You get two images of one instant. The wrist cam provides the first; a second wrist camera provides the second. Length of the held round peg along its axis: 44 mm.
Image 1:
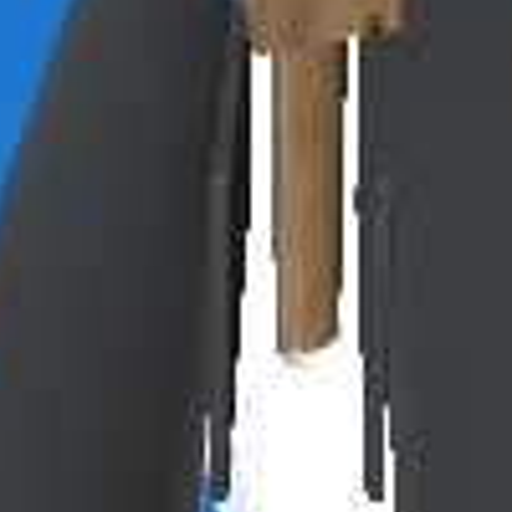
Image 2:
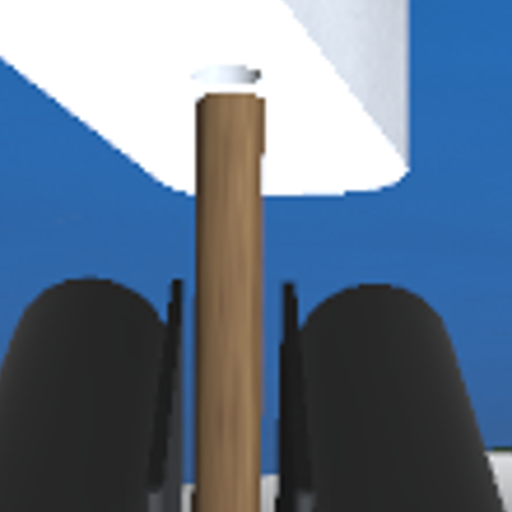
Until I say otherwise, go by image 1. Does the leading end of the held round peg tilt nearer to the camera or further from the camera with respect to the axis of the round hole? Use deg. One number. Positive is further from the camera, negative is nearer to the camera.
-2.6
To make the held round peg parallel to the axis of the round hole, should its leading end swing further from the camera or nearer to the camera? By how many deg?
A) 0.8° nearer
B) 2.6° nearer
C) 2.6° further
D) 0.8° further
C
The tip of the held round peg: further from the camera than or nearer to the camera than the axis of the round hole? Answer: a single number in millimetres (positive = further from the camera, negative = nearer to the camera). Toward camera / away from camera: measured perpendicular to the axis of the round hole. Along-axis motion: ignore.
0.4
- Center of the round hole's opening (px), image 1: [311, 342]
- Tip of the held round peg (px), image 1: [307, 324]
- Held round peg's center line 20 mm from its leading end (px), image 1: [308, 143]
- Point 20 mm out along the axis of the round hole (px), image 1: [314, 174]
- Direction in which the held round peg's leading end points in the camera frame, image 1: [0.00, 0.69, 0.72]
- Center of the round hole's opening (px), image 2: [226, 75]
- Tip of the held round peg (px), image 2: [230, 99]
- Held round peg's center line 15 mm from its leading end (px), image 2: [228, 301]
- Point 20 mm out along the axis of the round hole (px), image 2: [222, 343]
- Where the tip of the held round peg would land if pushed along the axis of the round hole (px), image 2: [231, 77]
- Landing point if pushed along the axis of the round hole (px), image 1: [306, 338]
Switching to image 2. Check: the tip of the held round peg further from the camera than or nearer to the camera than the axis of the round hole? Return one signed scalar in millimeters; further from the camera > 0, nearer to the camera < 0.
0.4
